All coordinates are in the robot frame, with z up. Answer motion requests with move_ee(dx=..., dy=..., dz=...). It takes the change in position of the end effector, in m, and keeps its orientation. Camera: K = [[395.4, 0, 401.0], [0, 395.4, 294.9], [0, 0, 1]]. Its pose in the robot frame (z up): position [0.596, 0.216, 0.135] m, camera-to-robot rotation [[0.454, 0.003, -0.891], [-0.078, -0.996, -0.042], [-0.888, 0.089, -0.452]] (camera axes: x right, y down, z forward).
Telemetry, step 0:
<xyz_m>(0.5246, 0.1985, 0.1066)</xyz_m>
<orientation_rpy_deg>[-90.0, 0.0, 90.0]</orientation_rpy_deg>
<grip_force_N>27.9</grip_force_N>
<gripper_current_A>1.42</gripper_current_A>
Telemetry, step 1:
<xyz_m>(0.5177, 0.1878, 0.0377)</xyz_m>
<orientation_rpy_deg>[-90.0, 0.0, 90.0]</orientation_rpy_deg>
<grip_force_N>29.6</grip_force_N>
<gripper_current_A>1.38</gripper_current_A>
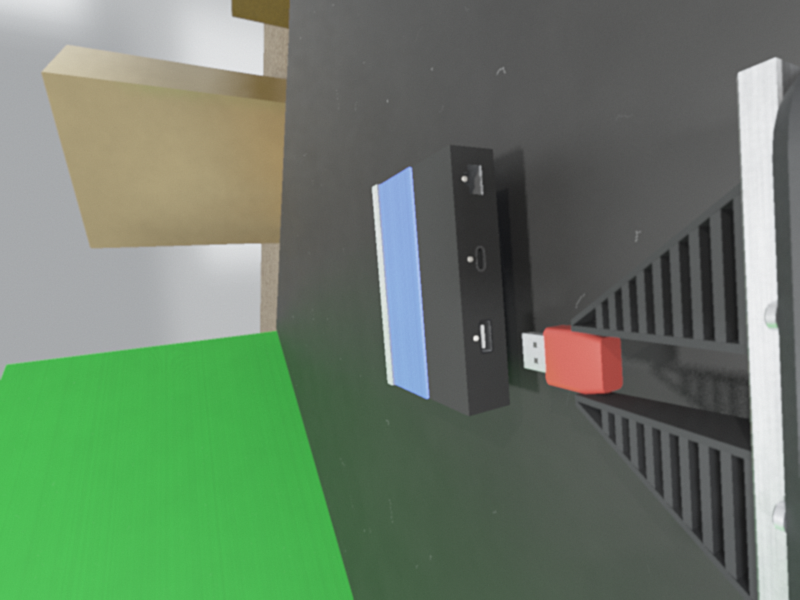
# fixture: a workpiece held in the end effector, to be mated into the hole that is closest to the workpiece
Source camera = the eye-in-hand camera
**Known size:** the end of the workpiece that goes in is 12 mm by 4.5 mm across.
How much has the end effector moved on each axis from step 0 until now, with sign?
(-0.0069, -0.0107, -0.0689)

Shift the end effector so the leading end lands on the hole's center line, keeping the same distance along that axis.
move_ee(dx=0.0000, dy=0.0009, dz=-0.0061)
